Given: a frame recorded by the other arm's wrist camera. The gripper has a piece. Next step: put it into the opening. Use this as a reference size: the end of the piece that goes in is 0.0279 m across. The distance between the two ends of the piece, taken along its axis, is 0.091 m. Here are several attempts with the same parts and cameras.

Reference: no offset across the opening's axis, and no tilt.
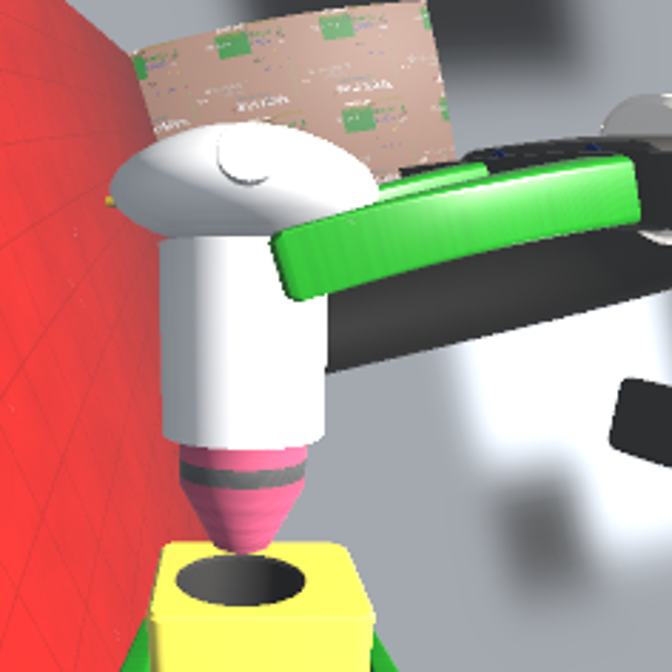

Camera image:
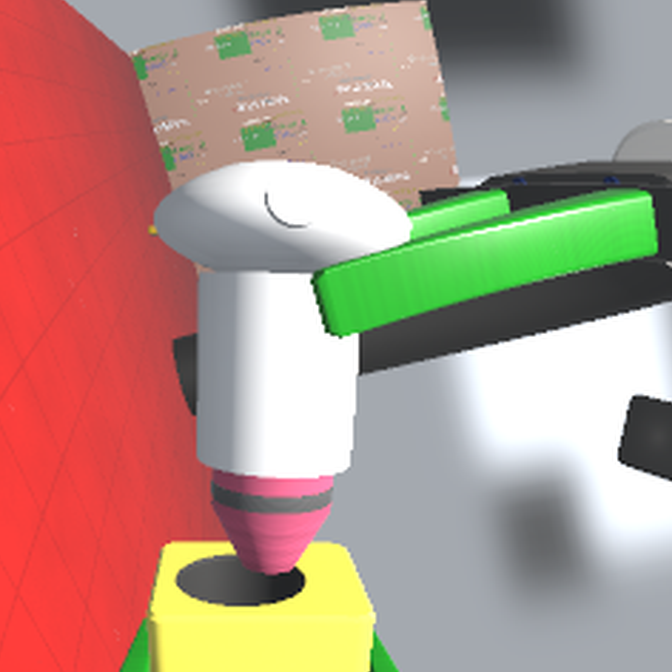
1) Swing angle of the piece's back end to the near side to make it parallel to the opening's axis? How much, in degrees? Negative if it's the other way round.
-0.3

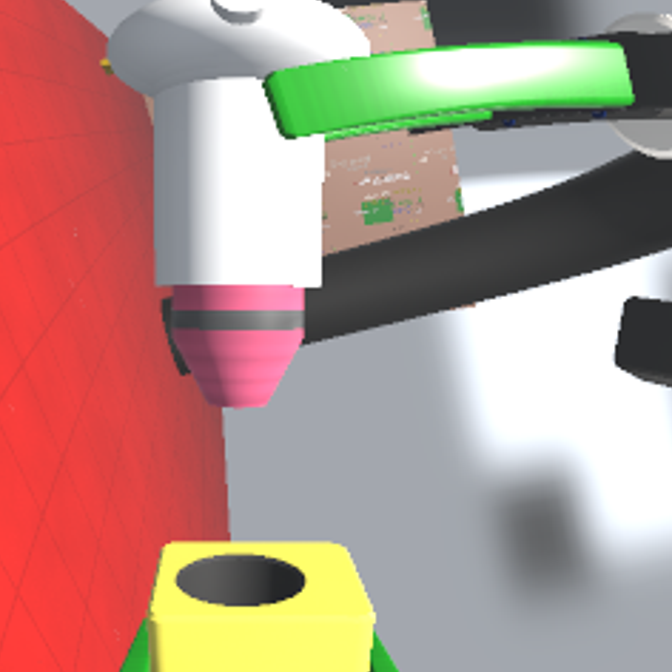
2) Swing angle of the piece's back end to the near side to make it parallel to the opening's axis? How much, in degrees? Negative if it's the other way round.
0.0
